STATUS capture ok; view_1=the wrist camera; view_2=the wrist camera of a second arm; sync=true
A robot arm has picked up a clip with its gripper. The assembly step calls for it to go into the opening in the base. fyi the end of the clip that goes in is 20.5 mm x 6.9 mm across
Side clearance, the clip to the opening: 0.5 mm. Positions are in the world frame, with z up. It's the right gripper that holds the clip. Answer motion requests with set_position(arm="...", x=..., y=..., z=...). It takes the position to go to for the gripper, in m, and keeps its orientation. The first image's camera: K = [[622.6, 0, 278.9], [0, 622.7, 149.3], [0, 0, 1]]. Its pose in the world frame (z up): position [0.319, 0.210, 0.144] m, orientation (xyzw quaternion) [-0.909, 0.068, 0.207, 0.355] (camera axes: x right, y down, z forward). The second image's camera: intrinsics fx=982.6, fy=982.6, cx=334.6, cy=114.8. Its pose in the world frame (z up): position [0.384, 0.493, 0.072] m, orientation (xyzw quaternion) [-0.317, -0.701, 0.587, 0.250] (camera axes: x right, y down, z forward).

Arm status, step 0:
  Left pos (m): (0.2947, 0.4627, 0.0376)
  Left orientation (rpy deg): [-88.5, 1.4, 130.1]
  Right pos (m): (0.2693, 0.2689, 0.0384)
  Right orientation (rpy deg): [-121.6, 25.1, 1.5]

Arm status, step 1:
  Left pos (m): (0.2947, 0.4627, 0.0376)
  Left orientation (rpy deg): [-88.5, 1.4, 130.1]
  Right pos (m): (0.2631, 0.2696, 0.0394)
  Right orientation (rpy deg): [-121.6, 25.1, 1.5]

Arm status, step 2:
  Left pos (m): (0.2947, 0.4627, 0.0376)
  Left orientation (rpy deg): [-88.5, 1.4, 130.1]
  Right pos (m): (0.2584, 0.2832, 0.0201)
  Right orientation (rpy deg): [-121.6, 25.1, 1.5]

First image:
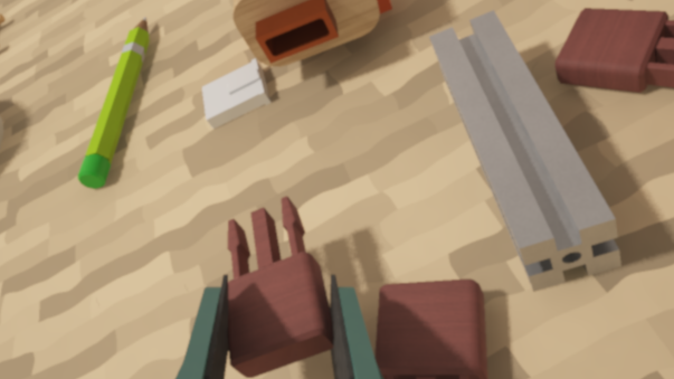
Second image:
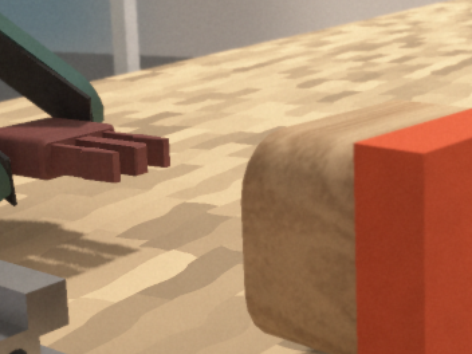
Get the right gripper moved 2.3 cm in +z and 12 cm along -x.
set_position(arm="right", x=0.1384, y=0.2832, z=0.0431)

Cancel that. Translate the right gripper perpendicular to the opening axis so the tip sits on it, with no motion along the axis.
set_position(arm="right", x=0.2748, y=0.2842, z=0.0253)

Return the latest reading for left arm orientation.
[-88.5, 1.4, 130.1]
